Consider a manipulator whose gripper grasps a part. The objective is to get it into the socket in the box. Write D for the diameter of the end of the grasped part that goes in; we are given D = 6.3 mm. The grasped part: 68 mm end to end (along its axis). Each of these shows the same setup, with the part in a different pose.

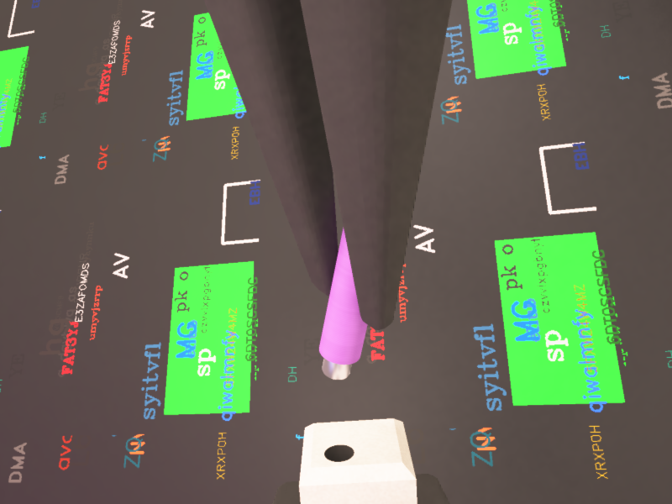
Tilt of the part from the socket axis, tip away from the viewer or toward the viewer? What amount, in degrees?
away, 14°
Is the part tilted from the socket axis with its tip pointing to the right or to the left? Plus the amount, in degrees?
left, 13°
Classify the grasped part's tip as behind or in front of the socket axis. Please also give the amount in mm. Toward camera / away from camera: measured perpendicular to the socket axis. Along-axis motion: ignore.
behind, 4 mm
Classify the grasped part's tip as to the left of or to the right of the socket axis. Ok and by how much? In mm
right, 1 mm
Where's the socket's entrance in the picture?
(339, 453)
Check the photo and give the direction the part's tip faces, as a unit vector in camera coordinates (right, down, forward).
[-0.17, 0.89, 0.42]

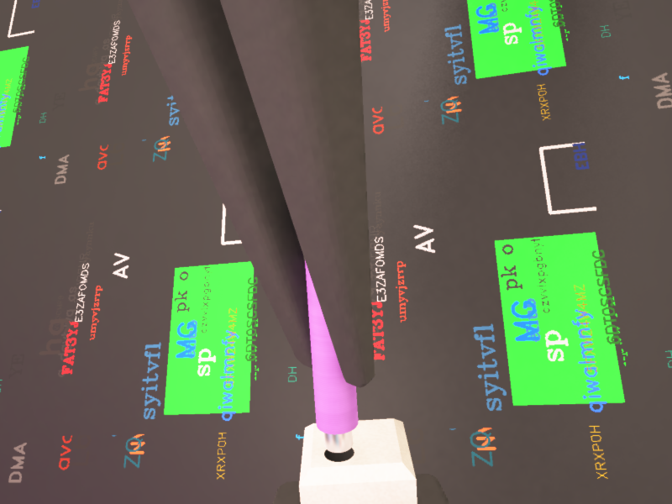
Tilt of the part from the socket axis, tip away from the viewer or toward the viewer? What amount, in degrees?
0°
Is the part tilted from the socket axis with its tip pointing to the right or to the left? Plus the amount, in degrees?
0°
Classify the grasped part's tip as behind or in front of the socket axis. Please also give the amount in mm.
0 mm
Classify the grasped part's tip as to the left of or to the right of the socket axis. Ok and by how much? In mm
0 mm
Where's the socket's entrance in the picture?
(339, 453)
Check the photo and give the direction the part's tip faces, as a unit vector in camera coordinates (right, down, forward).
[0.06, 0.97, 0.21]

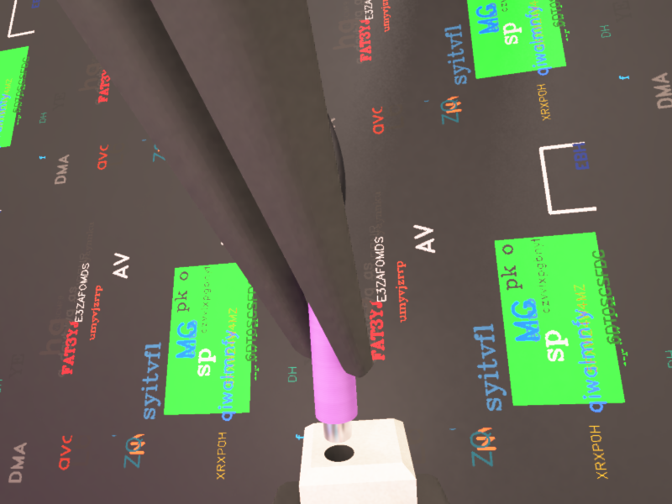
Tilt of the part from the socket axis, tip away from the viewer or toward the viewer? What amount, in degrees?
0°
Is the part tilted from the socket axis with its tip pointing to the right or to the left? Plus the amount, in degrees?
0°
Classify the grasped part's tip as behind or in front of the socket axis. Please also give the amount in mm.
0 mm
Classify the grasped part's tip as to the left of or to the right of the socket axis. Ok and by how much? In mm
0 mm
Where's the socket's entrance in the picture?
(339, 453)
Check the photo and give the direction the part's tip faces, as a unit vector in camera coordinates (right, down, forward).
[0.06, 0.98, 0.21]

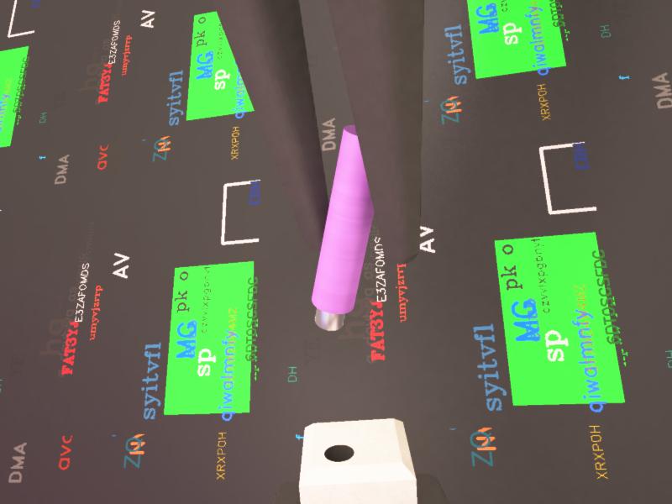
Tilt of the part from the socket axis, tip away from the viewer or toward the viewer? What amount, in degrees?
away, 15°
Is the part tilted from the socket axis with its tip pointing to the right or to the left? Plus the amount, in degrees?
left, 13°
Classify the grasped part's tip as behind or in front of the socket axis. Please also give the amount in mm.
behind, 5 mm
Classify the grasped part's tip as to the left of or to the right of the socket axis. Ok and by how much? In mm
0 mm
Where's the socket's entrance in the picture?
(339, 453)
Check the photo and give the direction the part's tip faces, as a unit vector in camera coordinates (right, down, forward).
[-0.17, 0.88, 0.44]
